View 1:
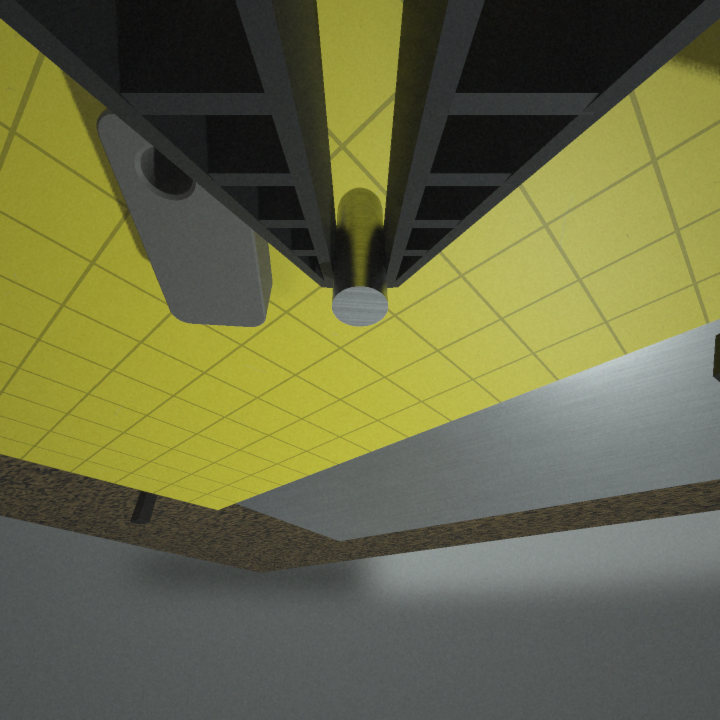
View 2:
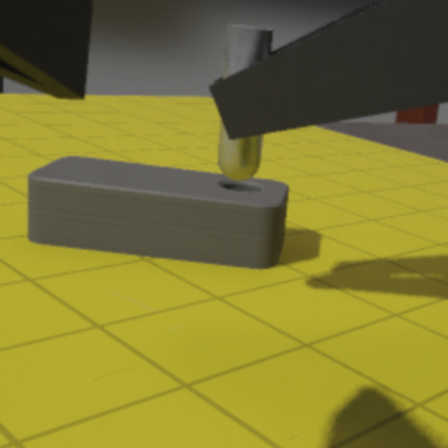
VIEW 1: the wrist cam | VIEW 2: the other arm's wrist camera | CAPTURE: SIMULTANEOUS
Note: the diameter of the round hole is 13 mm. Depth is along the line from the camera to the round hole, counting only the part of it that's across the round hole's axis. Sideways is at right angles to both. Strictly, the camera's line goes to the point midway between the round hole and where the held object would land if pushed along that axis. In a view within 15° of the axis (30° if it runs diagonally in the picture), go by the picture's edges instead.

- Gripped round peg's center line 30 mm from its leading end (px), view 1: (359, 284)

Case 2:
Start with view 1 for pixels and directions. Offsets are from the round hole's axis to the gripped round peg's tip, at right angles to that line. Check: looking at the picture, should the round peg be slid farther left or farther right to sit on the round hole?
Farther left

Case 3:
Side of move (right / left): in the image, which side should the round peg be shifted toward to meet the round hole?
Left
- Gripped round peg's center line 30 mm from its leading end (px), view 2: (248, 54)
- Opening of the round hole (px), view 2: (241, 185)
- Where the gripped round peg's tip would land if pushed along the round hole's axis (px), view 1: (359, 171)
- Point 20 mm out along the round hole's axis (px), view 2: (247, 122)

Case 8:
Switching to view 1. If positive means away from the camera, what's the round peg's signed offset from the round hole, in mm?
-22.5 mm

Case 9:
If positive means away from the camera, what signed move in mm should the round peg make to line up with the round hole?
+22.5 mm
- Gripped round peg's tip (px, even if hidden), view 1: (359, 199)
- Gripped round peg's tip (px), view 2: (237, 179)
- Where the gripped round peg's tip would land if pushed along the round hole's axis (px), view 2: (233, 232)
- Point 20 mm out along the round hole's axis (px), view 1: (140, 218)
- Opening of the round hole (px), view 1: (165, 173)

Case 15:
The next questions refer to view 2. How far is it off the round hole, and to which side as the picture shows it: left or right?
1.2 mm to the left

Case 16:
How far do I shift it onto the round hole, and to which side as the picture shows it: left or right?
1.2 mm to the right
